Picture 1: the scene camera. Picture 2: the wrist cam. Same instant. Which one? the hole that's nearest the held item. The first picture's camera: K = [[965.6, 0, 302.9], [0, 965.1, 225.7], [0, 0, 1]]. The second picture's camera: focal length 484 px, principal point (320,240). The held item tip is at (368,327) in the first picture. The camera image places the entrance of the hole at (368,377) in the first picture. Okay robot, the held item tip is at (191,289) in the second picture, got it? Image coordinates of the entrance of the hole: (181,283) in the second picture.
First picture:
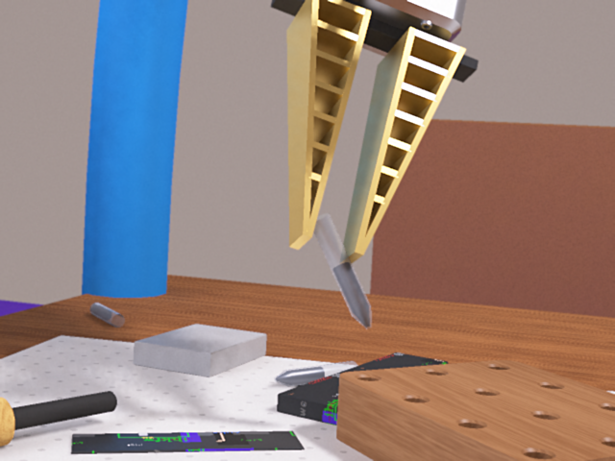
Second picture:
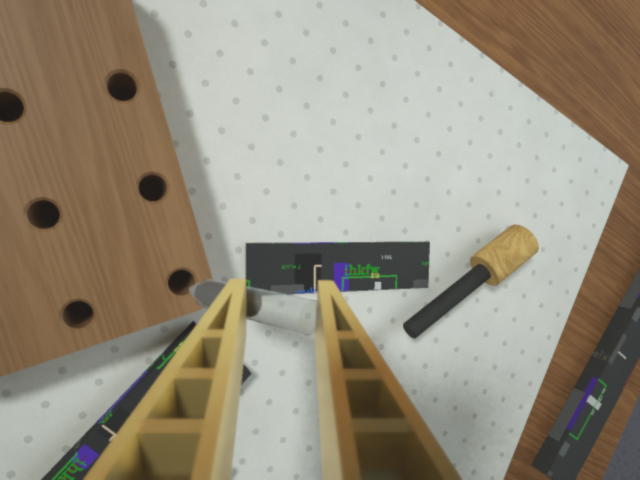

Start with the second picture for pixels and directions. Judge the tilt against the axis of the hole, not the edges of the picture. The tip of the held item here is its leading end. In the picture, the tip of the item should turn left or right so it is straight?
right

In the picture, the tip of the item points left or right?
left

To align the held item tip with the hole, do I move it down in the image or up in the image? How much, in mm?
Down, 1.1 mm

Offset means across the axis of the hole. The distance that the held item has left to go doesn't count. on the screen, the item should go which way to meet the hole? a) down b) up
a

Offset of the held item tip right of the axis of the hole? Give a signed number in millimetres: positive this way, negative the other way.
+1.2

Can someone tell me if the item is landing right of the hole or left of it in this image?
It's landing right of it.

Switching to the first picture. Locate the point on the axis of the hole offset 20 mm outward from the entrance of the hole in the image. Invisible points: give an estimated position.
(370,330)

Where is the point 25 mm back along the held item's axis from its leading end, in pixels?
(344,274)

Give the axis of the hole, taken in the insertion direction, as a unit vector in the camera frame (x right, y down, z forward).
[-0.05, 0.99, 0.09]

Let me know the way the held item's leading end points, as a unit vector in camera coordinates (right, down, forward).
[0.41, 0.90, 0.17]

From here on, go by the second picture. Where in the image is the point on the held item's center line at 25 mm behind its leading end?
(243,301)

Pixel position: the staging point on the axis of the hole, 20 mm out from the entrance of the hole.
(187,292)

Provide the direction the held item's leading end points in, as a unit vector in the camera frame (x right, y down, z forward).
[-0.75, -0.07, 0.66]

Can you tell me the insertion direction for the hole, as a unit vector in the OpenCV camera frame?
[-0.36, -0.07, 0.93]

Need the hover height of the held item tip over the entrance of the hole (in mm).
21.3 mm

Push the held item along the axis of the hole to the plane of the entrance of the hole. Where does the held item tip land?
(185,279)

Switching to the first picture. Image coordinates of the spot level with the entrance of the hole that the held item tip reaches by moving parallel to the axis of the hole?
(366,378)

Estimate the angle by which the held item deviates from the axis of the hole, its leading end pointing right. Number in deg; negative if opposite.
+26.5

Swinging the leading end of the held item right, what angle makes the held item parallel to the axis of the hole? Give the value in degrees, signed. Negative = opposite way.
-26.5
